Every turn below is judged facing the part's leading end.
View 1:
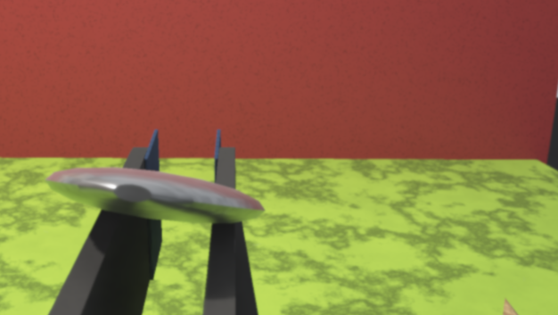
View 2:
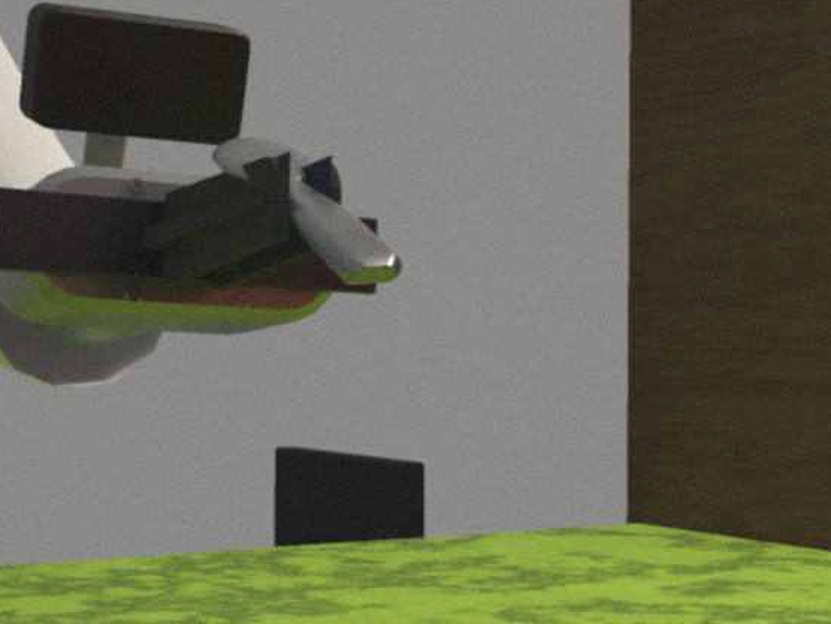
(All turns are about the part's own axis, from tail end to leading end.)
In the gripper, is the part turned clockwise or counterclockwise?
counterclockwise
